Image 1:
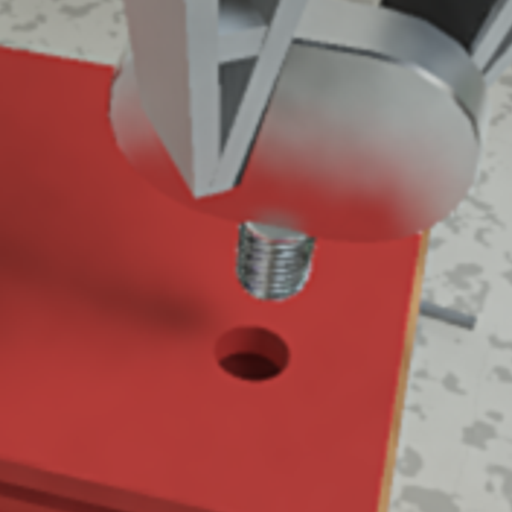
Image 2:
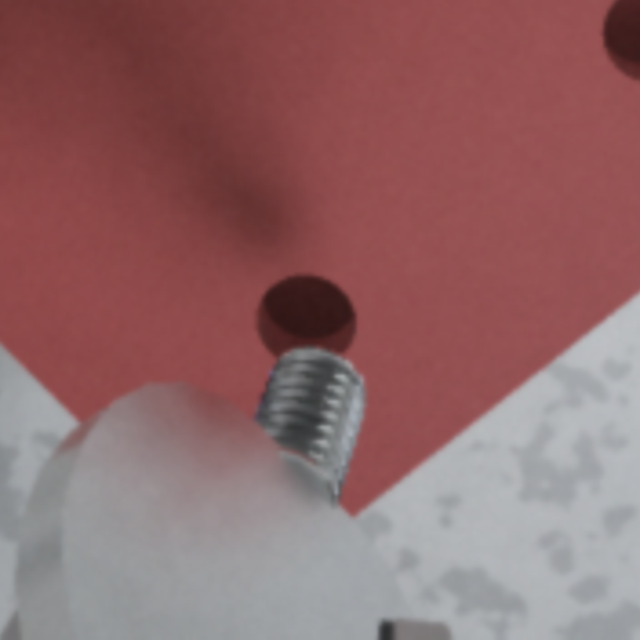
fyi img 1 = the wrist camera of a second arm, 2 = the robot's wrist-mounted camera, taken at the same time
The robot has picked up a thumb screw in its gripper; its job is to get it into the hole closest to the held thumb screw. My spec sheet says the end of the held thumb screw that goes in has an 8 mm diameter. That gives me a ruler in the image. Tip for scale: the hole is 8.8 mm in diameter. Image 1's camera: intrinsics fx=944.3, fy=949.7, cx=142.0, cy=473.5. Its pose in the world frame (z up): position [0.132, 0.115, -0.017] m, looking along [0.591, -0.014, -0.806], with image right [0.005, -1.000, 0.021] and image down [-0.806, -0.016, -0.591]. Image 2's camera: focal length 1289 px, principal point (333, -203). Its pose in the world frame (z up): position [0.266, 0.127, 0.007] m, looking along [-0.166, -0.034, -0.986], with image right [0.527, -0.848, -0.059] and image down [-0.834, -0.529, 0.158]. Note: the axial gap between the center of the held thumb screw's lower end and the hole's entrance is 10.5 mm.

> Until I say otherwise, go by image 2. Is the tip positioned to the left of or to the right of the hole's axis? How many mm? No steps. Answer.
right, 2 mm

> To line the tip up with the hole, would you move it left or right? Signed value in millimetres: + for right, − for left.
-2

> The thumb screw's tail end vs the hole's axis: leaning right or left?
left

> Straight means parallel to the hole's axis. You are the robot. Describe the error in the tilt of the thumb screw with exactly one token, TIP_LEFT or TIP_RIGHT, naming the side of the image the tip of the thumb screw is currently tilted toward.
TIP_RIGHT

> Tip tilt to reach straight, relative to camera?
11° away from the camera.

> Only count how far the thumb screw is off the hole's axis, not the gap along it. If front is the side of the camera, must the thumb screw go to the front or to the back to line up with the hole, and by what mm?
To the back, 1 mm.
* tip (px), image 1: (271, 272)
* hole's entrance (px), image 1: (252, 352)
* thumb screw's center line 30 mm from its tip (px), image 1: (303, 49)
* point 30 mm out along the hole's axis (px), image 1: (290, 121)
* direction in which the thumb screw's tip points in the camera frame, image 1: [0.04, 0.39, 0.92]
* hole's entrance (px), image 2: (306, 321)
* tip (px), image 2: (319, 384)
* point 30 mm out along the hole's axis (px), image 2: (268, 582)
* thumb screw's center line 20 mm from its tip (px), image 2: (244, 611)
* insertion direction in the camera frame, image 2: [0.06, -0.16, 0.99]
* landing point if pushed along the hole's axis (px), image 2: (327, 311)
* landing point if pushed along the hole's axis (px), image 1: (260, 341)

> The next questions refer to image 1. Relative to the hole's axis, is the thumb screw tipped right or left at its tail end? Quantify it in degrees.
left, 1°

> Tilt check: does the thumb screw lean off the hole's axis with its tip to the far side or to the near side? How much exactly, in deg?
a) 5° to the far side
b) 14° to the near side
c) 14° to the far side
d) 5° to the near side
c

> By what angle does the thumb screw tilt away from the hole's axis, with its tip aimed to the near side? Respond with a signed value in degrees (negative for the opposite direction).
-14
